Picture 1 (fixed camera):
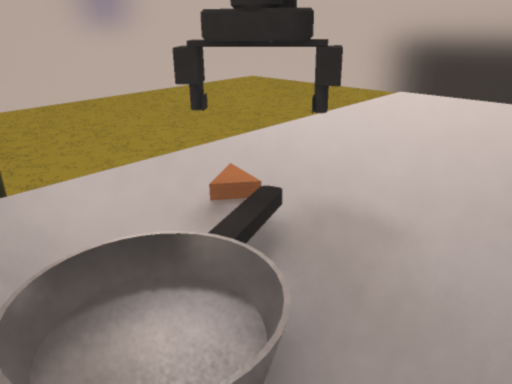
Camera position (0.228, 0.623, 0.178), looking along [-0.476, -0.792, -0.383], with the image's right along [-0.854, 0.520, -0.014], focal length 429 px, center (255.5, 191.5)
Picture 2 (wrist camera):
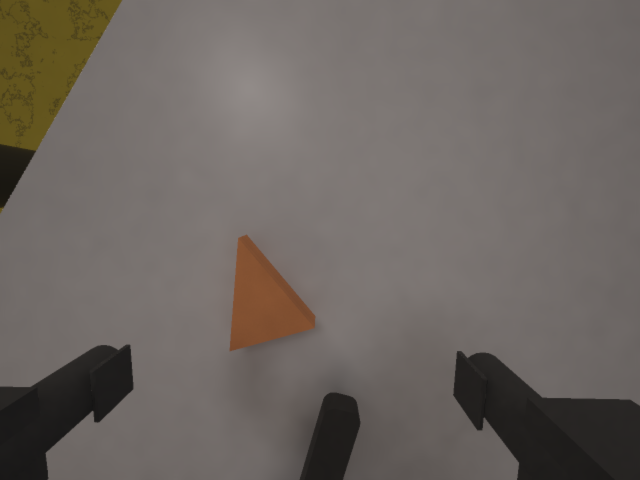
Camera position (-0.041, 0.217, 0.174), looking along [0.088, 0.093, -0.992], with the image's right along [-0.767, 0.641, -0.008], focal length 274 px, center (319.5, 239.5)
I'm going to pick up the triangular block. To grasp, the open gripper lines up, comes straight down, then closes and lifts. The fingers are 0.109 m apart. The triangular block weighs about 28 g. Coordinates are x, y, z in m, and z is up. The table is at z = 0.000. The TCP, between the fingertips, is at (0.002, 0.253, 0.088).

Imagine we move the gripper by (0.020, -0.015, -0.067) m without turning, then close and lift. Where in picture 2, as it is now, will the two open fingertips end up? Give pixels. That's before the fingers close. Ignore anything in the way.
(168, 301) and (355, 304)

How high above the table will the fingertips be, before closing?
0.021 m

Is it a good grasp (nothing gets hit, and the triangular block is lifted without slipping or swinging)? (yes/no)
no
